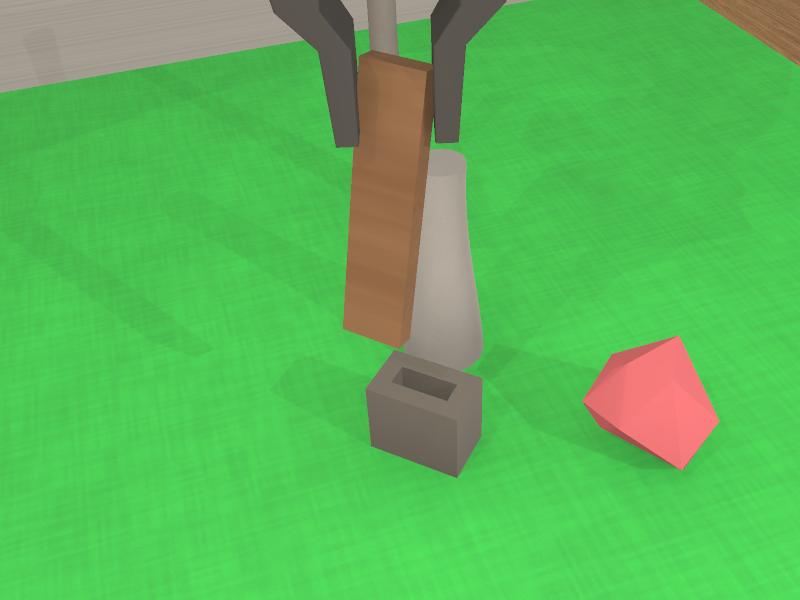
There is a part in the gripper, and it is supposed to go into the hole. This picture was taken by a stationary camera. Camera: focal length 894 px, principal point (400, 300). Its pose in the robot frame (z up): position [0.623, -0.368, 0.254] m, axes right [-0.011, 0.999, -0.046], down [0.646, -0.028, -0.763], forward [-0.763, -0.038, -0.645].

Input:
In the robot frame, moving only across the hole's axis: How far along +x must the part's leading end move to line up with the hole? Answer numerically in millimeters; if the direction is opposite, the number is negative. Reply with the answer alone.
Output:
-6.8
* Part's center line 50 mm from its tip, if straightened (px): (365, 204)
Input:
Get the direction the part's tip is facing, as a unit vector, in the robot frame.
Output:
[0.16, -0.13, -0.98]
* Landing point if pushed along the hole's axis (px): (381, 398)
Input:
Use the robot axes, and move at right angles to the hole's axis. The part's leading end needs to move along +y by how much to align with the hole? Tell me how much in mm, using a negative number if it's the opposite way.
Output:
14.6
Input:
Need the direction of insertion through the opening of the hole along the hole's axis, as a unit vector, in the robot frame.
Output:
[0.00, 0.00, -1.00]
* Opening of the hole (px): (424, 383)
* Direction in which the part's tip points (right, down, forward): [-0.08, 0.85, 0.52]
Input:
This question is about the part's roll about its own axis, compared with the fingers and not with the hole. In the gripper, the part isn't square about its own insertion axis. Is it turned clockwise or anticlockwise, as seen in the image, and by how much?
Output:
clockwise, 27°
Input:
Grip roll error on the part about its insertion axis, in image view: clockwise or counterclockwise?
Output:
clockwise
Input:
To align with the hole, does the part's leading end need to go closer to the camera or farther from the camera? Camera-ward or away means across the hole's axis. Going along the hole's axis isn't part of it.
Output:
Farther
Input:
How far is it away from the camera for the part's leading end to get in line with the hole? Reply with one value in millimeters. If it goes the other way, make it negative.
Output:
6.0
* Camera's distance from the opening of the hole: 31.4 cm
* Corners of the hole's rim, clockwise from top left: (402, 366), (457, 384), (447, 401), (391, 382)
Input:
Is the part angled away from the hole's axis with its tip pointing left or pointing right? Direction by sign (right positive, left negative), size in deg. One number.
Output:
-8
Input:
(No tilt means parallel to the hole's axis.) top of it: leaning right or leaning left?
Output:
right
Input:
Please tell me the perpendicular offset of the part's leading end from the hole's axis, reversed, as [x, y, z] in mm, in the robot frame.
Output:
[-6.8, 14.6, 0.0]
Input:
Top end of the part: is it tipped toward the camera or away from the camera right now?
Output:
away
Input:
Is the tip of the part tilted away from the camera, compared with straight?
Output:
No
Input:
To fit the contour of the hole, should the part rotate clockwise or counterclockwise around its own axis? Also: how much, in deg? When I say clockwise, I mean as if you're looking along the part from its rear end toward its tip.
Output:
0°
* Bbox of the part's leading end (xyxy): [342, 318, 409, 349]
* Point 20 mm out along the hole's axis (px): (422, 341)
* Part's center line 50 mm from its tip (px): (387, 191)
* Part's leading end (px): (376, 333)
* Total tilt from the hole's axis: 12°
